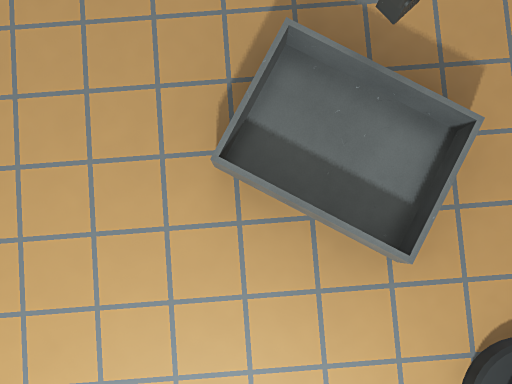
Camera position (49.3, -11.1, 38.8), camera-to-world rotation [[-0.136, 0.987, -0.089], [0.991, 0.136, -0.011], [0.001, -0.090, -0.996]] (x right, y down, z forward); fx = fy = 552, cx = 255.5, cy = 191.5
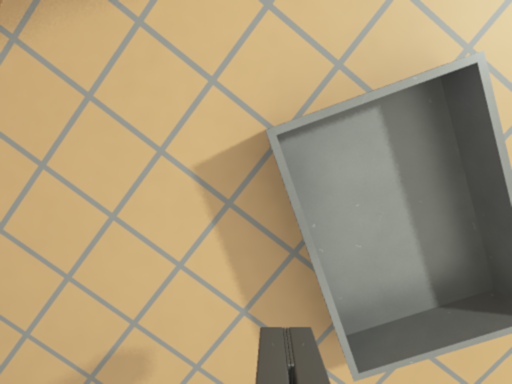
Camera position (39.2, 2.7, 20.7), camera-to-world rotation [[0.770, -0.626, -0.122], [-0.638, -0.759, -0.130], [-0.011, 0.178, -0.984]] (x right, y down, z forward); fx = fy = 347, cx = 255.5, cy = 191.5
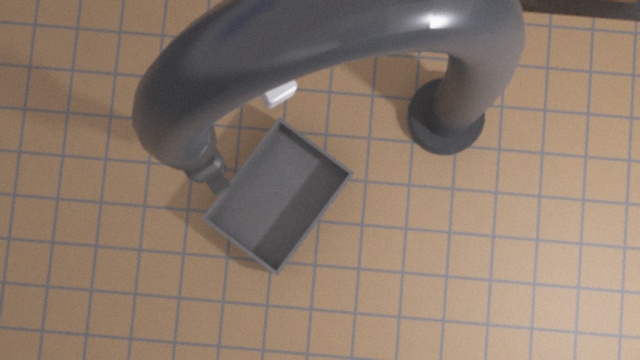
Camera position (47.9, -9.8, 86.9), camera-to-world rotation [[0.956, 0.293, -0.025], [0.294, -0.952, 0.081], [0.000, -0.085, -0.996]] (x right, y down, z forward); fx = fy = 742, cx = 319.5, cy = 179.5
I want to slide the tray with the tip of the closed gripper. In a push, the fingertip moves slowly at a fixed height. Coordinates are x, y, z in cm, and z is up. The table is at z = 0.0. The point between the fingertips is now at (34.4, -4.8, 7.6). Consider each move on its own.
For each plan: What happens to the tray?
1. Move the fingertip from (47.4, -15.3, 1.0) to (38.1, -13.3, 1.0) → It slides, and turns clockwise by about 40° (seen from above).
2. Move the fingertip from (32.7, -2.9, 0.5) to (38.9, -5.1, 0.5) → It slides along with almost no turn.
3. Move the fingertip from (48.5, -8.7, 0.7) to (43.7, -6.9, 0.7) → It slides along with almost no turn.
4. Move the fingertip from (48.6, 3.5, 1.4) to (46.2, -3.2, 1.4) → It slides, and turns clockwise by about 15° (seen from above).
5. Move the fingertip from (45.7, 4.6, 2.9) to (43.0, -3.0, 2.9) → It slides along with almost no turn.
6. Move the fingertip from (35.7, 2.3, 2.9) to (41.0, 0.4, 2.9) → It slides, and turns clockwise by about 15° (seen from above).
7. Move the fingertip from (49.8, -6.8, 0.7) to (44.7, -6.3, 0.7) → It slides along with almost no turn.
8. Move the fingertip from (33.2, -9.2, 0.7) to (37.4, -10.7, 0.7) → It slides, and turns counterclockwise by about 20° (seen from above).
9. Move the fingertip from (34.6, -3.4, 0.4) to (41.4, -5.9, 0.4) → It slides along with almost no turn.
